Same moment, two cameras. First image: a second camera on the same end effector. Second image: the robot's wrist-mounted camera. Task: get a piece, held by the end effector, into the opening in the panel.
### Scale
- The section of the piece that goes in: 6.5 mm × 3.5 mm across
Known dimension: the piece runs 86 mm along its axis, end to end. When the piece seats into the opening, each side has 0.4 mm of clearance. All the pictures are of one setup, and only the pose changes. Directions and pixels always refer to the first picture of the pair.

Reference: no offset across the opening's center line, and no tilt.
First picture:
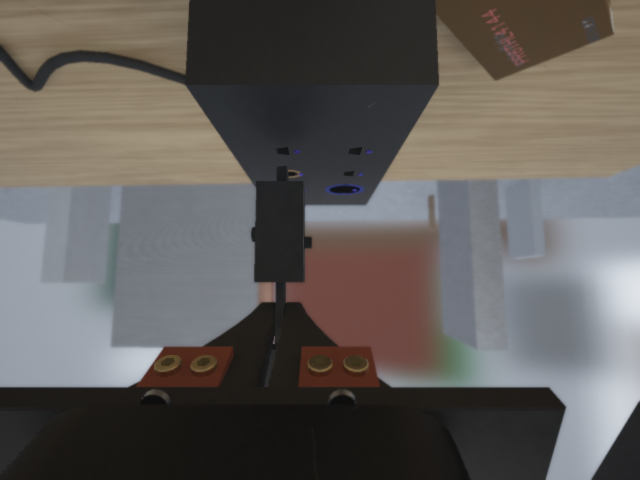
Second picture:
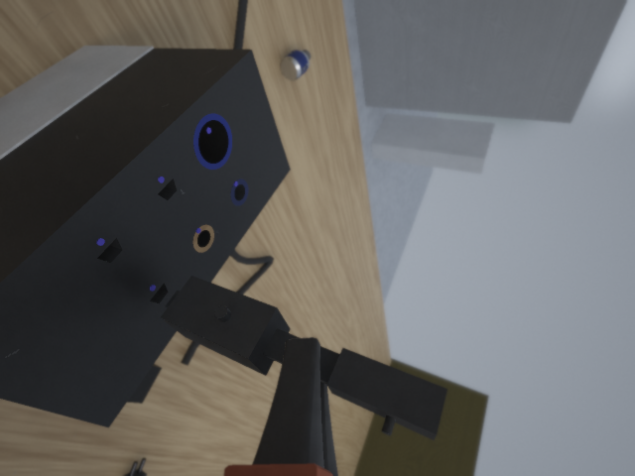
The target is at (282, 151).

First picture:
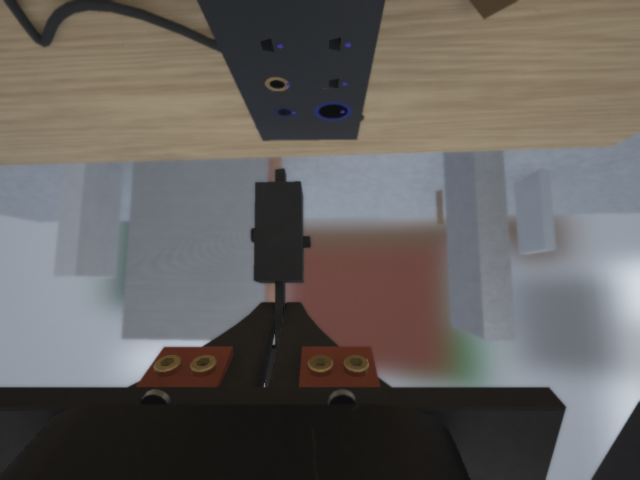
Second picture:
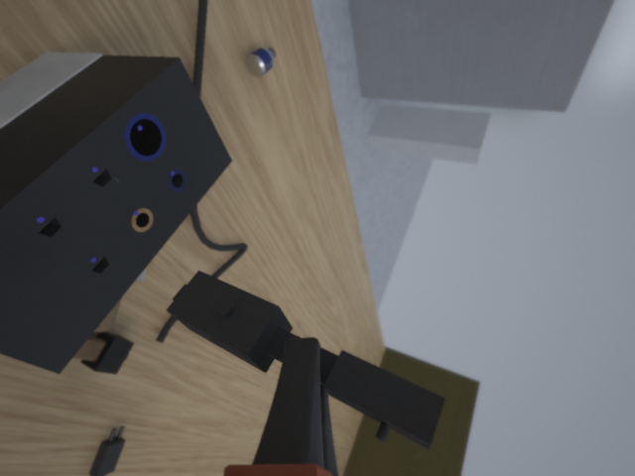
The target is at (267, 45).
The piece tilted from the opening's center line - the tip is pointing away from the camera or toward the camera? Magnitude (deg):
Away, 4°

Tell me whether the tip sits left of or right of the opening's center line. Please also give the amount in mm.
Right, 5.7 mm
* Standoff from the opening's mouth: 48.0 mm

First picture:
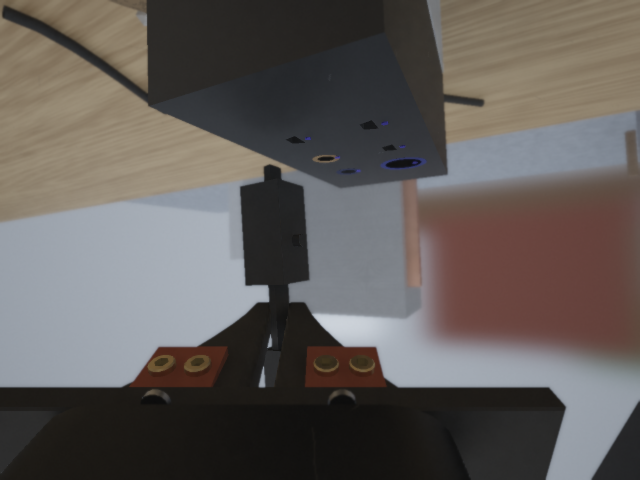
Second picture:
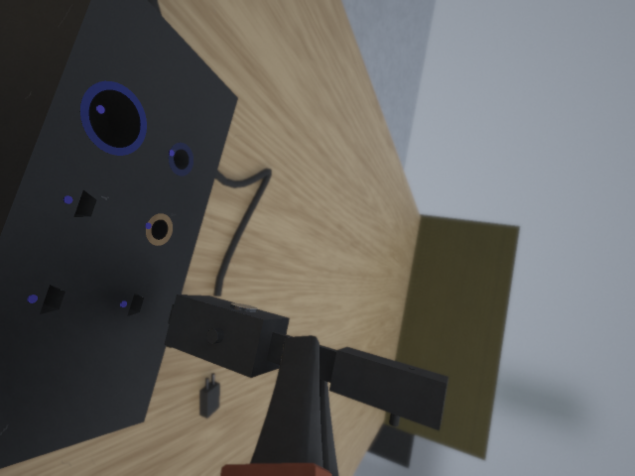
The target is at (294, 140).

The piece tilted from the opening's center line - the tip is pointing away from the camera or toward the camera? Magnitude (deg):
Away, 1°

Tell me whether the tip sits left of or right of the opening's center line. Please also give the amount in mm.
Left, 8.1 mm
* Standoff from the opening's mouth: 7.6 mm
